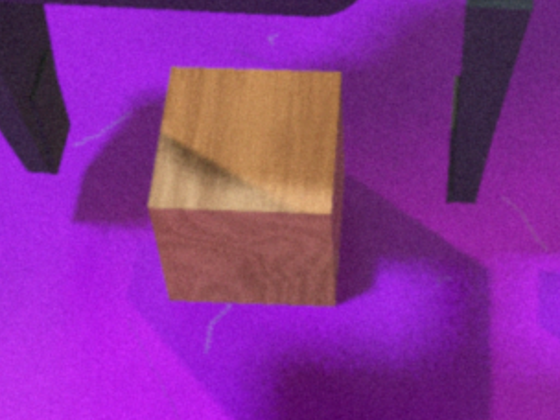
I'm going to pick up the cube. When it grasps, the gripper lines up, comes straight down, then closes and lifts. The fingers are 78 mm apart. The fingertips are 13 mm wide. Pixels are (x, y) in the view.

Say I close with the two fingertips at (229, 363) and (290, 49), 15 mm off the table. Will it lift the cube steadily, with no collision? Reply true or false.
true
